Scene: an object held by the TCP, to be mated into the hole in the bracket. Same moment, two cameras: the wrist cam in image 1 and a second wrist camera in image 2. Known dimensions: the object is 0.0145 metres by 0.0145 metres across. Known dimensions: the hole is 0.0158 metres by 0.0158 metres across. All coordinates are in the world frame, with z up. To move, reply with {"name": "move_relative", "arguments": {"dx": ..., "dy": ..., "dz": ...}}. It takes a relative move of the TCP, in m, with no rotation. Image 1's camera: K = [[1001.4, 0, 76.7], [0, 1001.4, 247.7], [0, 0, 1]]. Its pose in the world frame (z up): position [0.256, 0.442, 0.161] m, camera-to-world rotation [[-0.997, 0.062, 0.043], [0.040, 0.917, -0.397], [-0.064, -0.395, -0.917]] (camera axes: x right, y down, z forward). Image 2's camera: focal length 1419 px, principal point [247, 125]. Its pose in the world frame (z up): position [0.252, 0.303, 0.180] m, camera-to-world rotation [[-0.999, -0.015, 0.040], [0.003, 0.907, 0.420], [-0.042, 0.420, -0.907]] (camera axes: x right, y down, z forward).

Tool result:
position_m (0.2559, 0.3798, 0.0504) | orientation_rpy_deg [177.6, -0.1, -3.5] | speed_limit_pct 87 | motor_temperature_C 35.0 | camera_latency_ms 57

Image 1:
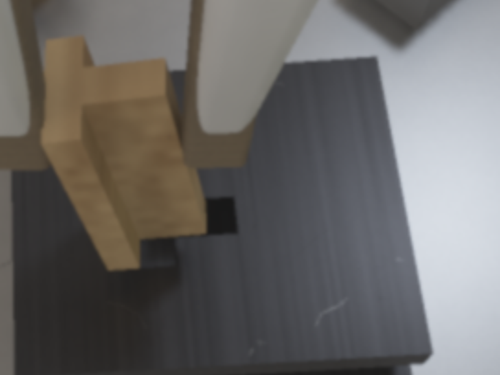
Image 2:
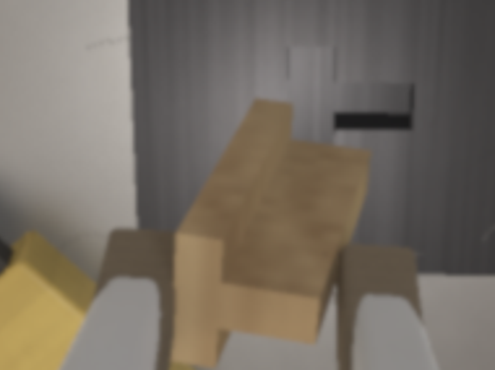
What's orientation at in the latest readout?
[177.6, -0.1, -3.5]
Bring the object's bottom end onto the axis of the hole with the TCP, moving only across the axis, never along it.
{"name": "move_relative", "arguments": {"dx": -0.0049, "dy": -0.0039, "dz": 0.0000}}
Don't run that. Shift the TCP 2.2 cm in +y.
{"name": "move_relative", "arguments": {"dx": 0.0000, "dy": 0.0220, "dz": 0.0000}}
